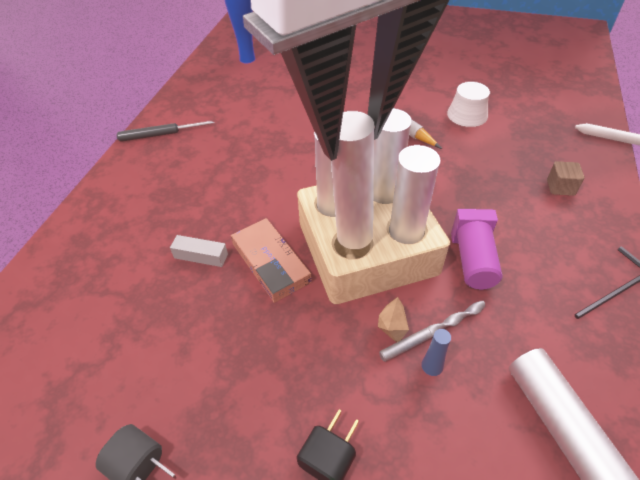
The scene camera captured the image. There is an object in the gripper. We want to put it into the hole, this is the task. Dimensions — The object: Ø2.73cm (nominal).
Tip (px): (354, 234)
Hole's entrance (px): (352, 243)
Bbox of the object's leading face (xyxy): [337, 221, 373, 249]
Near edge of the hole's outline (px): (351, 257)
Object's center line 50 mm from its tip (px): (353, 189)
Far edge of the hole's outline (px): (353, 229)
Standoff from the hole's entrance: 8.5 mm
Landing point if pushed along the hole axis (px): (354, 241)
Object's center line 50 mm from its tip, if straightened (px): (357, 187)

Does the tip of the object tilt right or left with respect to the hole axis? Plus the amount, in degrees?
Right, 3°

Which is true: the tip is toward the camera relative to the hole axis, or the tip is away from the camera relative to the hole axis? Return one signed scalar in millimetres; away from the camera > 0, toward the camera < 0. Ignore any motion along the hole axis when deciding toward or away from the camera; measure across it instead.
1.2

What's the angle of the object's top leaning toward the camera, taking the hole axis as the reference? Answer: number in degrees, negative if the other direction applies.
2

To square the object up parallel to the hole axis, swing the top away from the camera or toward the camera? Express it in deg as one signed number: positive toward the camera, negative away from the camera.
-2

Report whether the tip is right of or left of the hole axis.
Right

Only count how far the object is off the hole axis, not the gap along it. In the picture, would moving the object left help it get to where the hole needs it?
Yes
